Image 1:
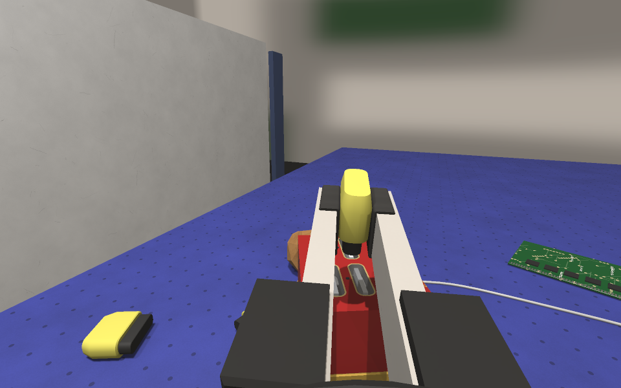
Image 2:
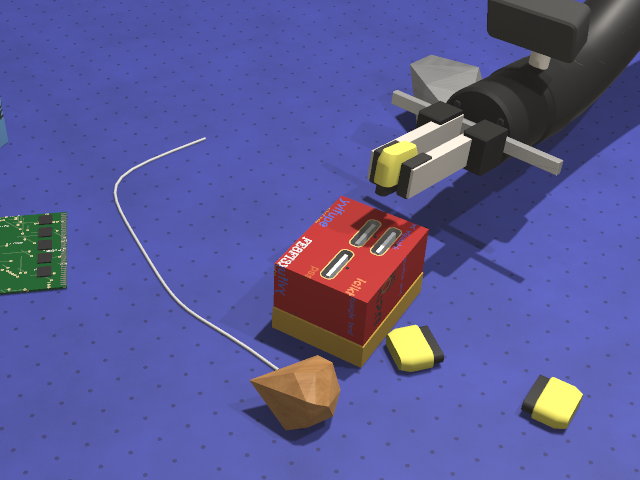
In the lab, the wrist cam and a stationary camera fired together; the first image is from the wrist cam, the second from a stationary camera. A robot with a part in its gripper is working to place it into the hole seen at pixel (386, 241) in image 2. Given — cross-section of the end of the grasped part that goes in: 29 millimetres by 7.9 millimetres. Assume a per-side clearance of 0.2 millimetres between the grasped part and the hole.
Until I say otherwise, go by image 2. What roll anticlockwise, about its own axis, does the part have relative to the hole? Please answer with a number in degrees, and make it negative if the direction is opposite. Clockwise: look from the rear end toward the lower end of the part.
-9.3
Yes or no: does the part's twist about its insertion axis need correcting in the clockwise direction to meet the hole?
No
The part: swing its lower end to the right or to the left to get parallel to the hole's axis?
right
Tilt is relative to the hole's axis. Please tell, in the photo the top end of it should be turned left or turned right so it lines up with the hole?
left
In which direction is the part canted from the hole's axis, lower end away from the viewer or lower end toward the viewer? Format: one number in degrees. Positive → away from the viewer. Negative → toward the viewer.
-10.6
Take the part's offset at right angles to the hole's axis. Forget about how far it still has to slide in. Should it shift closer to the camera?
Yes
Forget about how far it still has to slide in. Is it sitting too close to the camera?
No
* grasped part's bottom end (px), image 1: (350, 235)
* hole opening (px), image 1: (333, 279)
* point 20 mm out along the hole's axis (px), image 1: (334, 244)
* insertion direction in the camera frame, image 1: [-0.01, 0.96, 0.29]
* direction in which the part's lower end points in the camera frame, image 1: [-0.02, 0.88, 0.47]
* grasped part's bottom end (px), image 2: (391, 188)
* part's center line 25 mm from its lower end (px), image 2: (399, 152)
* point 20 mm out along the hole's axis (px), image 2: (388, 216)
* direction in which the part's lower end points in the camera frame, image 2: [-0.14, 0.86, 0.49]
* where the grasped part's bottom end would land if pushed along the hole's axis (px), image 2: (387, 227)
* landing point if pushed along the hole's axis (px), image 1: (348, 292)
